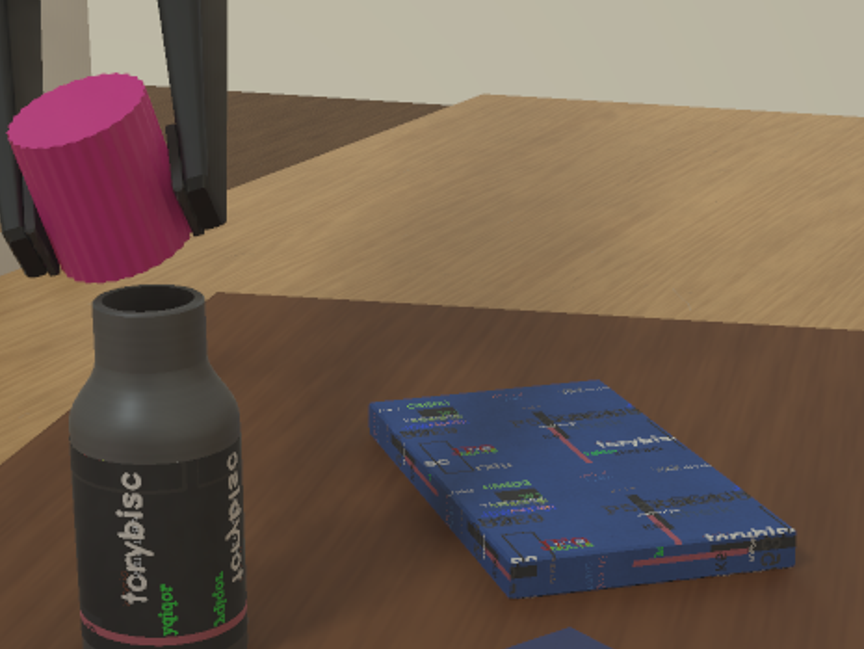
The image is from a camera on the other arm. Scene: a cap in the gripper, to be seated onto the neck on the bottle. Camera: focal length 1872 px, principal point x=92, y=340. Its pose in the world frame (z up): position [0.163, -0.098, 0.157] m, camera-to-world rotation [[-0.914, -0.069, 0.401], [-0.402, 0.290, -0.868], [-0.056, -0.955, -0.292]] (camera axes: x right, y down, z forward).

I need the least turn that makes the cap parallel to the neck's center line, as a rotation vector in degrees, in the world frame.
[19, -9, 0]
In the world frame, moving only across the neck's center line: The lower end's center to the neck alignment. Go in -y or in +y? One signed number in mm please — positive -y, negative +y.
-2.4
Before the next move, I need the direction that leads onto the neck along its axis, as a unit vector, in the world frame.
[0.00, 0.00, -1.00]
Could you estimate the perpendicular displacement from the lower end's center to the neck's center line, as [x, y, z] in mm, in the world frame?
[-4.5, 2.4, 0.0]
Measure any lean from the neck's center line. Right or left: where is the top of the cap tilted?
left
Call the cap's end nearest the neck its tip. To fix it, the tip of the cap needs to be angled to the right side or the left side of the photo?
It needs to be angled to the left side.
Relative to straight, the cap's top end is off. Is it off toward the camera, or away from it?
toward
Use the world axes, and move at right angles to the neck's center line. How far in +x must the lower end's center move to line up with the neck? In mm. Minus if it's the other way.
-4.5
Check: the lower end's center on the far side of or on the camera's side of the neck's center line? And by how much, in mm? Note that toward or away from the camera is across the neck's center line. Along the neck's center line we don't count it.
4.0 mm to the far side
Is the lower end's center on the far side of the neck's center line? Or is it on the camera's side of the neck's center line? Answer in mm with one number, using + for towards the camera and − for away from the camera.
-4.0
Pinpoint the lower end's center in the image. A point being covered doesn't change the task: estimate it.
x=127, y=243
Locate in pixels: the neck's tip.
x=148, y=298
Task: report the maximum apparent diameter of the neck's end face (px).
109
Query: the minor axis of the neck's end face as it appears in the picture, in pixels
30
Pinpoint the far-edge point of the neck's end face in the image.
x=147, y=284
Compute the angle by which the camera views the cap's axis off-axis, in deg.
62
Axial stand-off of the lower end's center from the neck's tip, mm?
9.2 mm
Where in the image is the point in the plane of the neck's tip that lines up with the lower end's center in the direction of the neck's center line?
x=129, y=293
